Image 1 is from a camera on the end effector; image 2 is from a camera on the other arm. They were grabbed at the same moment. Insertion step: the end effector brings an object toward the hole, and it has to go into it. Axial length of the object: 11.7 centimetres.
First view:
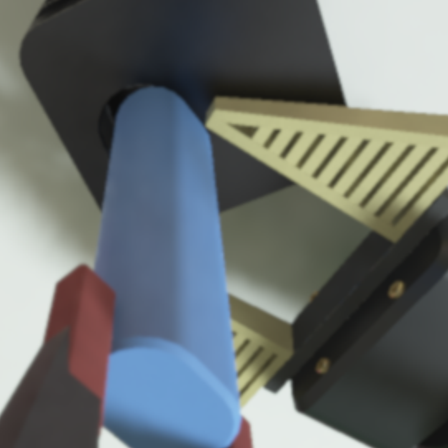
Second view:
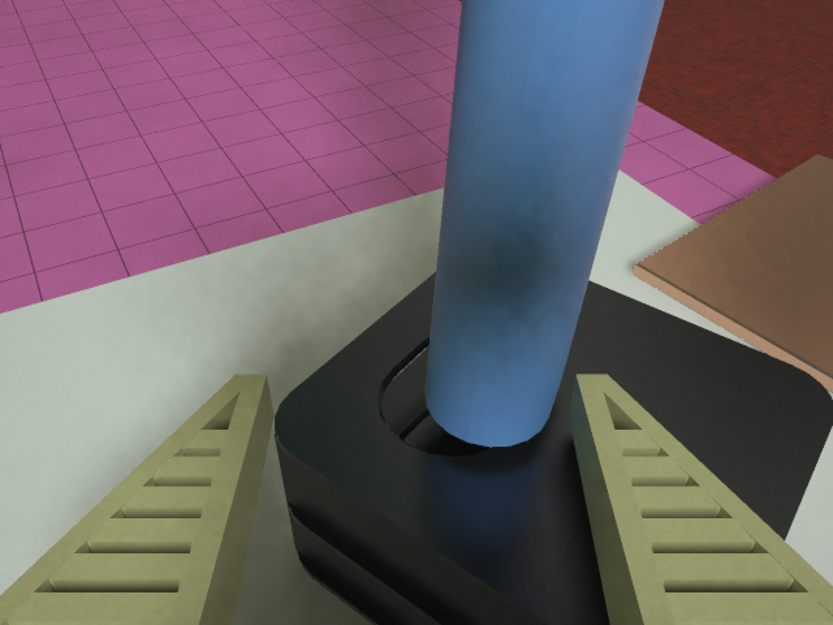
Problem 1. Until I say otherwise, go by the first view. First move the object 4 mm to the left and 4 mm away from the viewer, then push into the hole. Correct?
No. Tilt the object's back end 2.6° away from the viewer, pivoting on its tip. Roll it 15.4° clockwise, as seen from its back end. Then make that move, and guide it straight in.
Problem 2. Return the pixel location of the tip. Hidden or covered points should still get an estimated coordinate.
(163, 135)
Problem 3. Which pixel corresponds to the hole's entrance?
(148, 142)
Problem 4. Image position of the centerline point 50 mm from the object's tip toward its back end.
(162, 217)
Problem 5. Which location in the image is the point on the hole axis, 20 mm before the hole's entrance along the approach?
(144, 173)
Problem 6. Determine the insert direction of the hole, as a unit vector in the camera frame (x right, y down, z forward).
[0.05, -0.68, 0.73]
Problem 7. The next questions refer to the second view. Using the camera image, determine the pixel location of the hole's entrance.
(464, 384)
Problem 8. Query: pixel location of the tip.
(494, 384)
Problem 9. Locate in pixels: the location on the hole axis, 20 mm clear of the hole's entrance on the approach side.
(470, 298)
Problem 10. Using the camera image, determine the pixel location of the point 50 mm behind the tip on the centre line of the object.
(543, 120)
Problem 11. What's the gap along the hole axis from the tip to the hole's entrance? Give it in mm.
3 mm
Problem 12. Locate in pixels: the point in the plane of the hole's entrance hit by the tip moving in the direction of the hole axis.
(493, 394)
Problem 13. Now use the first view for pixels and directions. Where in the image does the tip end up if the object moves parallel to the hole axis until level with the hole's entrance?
(164, 132)
